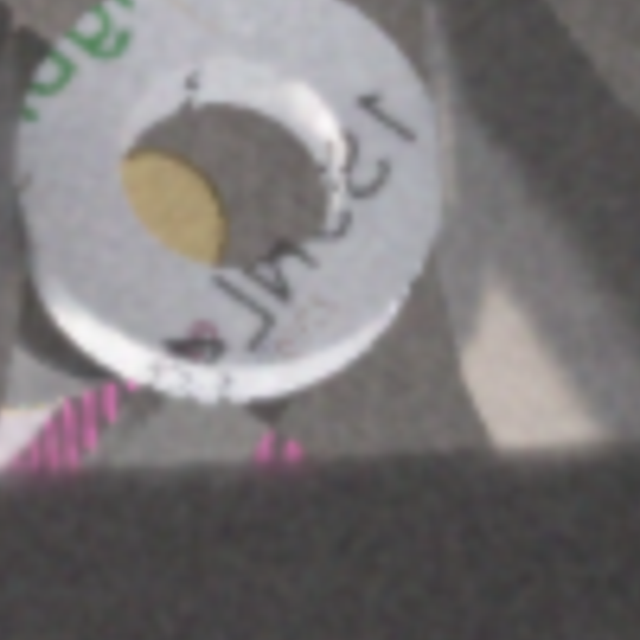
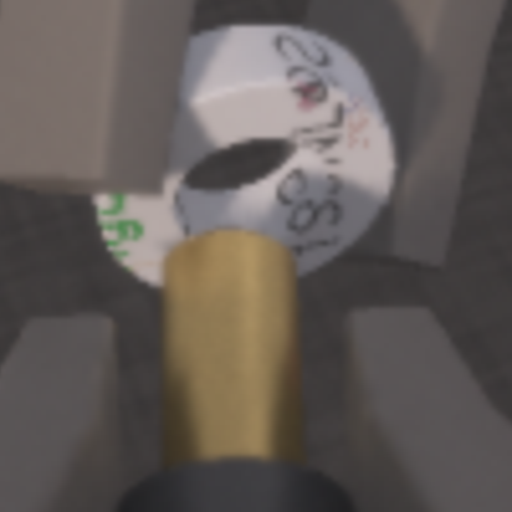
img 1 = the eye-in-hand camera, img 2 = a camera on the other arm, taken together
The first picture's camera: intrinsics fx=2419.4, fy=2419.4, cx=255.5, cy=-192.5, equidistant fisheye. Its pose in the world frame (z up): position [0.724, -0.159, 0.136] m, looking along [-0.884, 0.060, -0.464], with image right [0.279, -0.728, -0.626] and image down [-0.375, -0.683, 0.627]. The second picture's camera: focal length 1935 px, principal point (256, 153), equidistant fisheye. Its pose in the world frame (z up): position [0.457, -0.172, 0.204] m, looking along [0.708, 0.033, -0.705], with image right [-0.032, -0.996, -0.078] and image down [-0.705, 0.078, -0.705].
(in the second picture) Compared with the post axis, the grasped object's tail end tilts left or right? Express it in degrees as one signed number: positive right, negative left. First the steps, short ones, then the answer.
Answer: Leading end at (250, 195)
10 mm back along its center line: (224, 117)
If it were straight, that would be at (247, 106)
The difference has a component of 22.7 px left
At about 10.9 px/mm, that's 22.7 / 10.9 = 2.1 mm
Its tail end leans asin(2.1 / 10) = 12° that way, so its leading end points right
Answer: -12
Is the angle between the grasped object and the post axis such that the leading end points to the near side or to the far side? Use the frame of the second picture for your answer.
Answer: near side
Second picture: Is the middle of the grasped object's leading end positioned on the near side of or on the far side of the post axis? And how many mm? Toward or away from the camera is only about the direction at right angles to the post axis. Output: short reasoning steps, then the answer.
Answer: Leading end at (250, 195), post at (228, 261)
Gap along the axis ≈ 8.8 mm
Pushed straight on, it lands at (253, 277)
Its miss has a component of 17.2 px to the far side
Scale that way ≈ 6.54 px/mm
Offset = 17.2 / 6.54 = 2.6 mm
Answer: 2.6 mm to the far side
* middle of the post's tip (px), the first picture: (149, 227)
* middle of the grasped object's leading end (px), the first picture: (220, 202)
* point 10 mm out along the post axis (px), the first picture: (174, 210)
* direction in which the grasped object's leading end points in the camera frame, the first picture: [-0.11, 0.49, 0.87]
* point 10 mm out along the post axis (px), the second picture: (225, 166)
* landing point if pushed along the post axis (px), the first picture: (197, 217)
